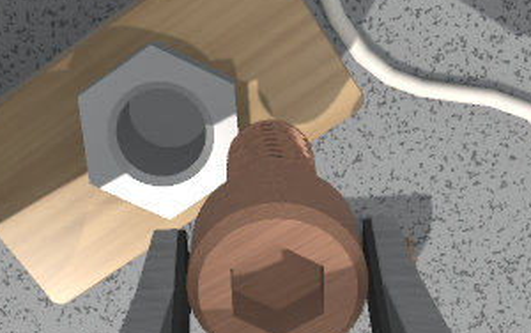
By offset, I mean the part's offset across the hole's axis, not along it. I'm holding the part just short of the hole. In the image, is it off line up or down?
down
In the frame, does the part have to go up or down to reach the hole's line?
It has to go up in the frame.
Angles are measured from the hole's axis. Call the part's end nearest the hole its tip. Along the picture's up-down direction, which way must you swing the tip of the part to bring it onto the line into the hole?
Downward
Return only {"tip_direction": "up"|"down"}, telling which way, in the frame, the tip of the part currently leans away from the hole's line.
{"tip_direction": "up"}
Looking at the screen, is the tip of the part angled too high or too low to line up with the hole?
Too high
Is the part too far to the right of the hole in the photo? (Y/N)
Y
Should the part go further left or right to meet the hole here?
left
